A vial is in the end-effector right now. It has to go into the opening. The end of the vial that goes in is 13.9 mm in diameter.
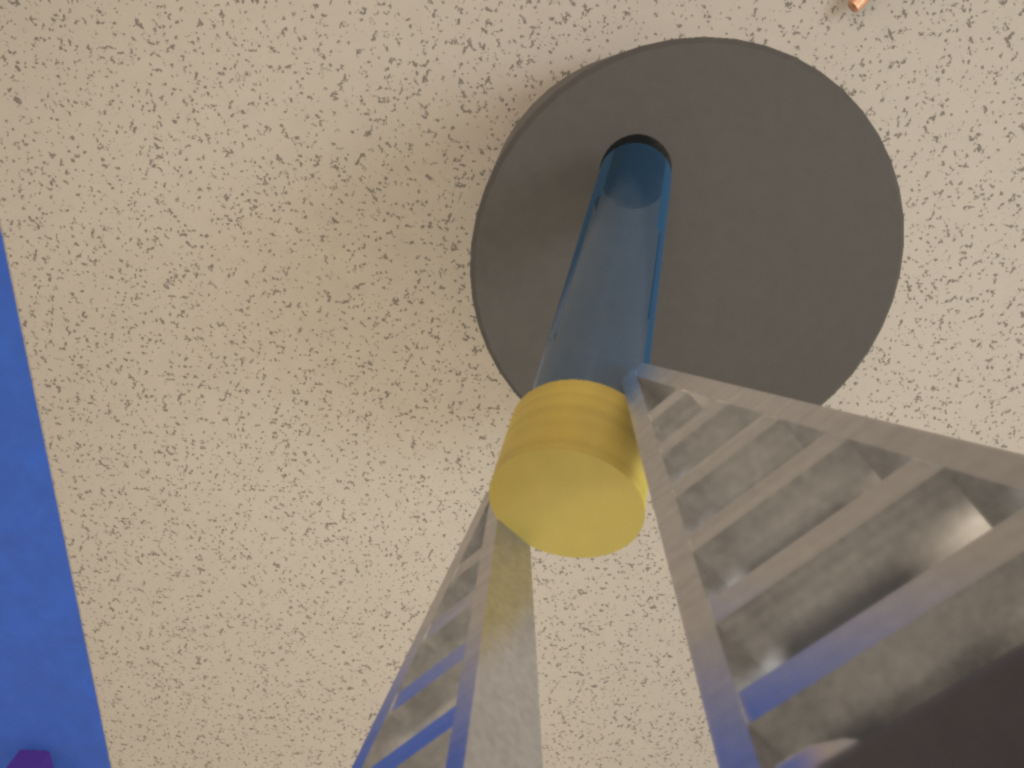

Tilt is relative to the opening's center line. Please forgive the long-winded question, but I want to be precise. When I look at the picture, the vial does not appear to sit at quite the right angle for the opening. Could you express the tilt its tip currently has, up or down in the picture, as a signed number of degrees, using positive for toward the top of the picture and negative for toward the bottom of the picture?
+17°

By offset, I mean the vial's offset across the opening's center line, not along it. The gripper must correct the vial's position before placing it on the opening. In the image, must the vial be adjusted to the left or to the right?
To the right

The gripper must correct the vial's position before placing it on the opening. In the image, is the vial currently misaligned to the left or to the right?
To the left

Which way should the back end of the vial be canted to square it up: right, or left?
It should be canted right.
